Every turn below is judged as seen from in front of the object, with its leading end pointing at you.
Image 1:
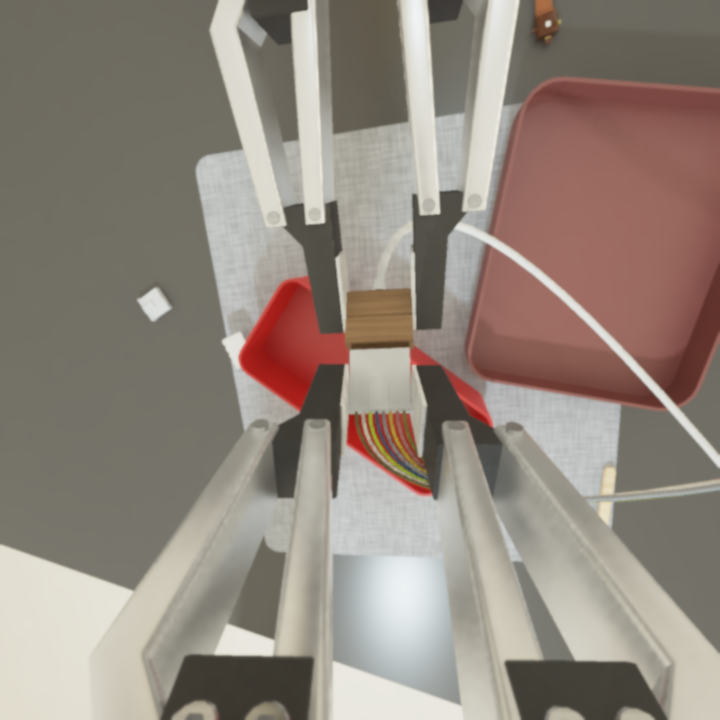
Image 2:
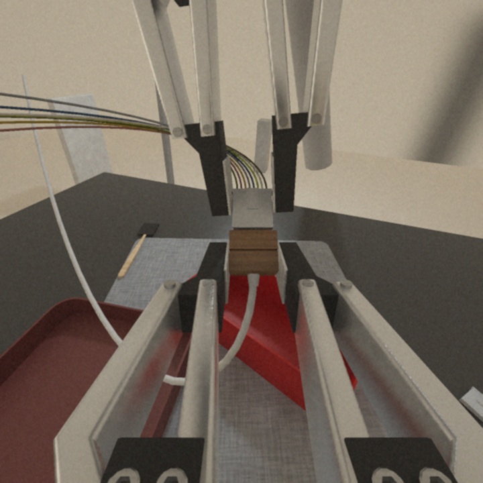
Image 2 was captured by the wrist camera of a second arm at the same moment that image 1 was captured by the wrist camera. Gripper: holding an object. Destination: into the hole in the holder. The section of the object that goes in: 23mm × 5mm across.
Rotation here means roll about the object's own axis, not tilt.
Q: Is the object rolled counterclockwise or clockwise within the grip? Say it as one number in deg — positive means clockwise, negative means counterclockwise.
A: 7

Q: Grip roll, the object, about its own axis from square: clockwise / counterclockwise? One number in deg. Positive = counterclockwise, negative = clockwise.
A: -7
